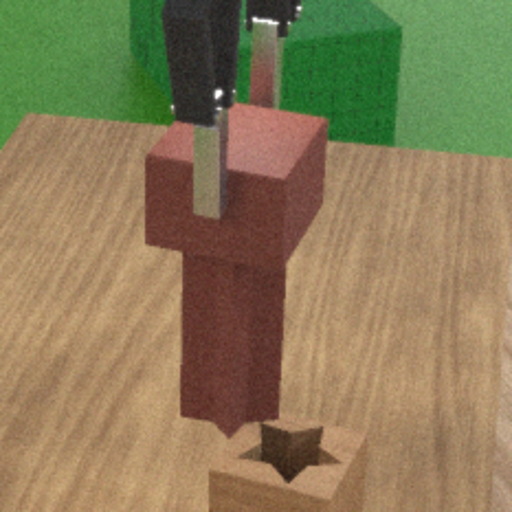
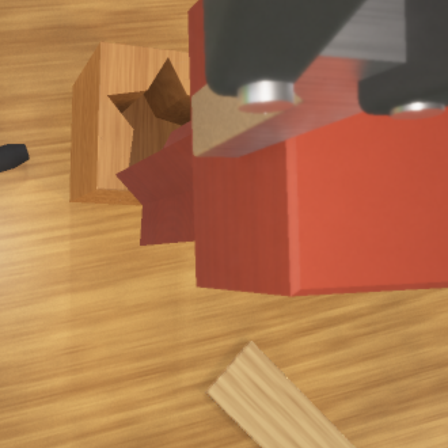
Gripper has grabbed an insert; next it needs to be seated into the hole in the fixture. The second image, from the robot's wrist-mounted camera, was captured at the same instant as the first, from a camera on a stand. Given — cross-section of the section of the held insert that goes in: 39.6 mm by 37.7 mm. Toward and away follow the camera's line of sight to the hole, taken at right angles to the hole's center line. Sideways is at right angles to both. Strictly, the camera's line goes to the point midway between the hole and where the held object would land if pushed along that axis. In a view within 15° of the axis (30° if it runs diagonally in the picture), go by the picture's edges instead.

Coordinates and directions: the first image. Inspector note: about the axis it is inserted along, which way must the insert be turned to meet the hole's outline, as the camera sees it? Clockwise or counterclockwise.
clockwise
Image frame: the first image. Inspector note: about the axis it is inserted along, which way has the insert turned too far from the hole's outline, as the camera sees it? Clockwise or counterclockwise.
counterclockwise
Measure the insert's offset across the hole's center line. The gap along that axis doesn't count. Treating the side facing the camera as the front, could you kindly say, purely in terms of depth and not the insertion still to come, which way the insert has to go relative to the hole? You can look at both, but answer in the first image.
Toward the front
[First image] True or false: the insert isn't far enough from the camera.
False
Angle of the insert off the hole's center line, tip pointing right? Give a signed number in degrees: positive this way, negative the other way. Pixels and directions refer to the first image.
-1
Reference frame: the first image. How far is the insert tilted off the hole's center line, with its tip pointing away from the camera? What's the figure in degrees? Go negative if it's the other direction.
2
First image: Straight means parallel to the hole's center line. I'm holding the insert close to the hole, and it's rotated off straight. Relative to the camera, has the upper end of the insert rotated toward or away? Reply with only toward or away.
toward
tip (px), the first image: (229, 410)
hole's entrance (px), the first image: (290, 450)
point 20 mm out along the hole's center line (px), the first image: (292, 409)
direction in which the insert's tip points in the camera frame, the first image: [-0.02, 0.85, 0.52]
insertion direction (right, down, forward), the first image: [-0.01, 0.87, 0.49]
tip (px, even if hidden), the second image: (172, 194)
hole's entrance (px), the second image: (166, 121)
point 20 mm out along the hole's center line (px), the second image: (184, 109)
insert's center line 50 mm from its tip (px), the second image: (235, 175)
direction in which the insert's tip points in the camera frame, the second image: [-0.31, 0.01, 0.95]
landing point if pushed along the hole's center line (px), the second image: (162, 197)
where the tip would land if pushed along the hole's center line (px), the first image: (228, 433)
